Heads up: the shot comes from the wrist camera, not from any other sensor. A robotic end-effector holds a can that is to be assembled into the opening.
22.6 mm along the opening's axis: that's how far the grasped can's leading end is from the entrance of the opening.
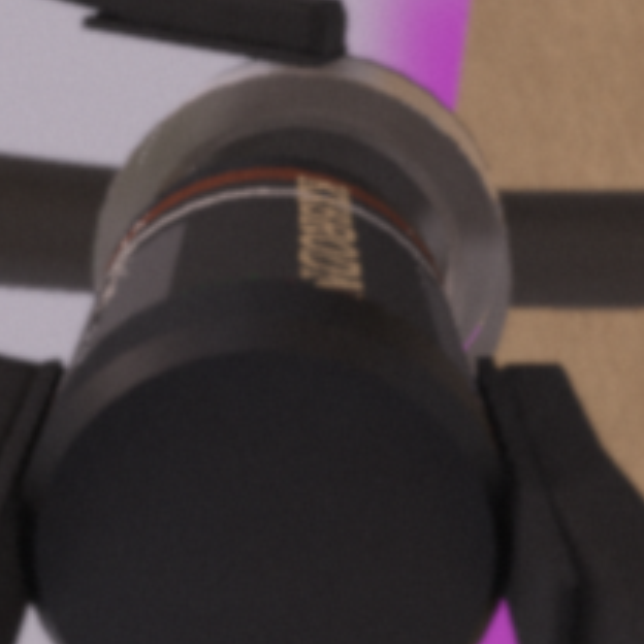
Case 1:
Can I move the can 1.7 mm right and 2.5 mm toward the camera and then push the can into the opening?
No. That move goes the wrong way. Tilt the can's rear end 7 degrees left, pivoting on its leading end. Shift the can 1.7 mm right and 2.5 mm away from the camera. Then guide it straight in.

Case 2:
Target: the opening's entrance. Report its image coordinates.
[298, 279]

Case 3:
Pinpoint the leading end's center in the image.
[273, 314]

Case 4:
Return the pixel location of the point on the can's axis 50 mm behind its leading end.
[265, 551]

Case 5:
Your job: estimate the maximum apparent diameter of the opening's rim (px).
305 px

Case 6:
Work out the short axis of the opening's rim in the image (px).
287 px

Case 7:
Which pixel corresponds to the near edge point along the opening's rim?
[347, 139]

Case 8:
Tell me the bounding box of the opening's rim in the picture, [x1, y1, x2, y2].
[149, 130, 451, 420]

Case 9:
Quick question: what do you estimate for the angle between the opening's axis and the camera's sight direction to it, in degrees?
19 degrees

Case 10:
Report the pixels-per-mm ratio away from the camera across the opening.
6.6

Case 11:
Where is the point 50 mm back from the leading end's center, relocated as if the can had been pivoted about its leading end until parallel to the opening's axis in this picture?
[199, 515]

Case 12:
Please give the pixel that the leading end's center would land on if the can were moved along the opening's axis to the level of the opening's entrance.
[292, 260]
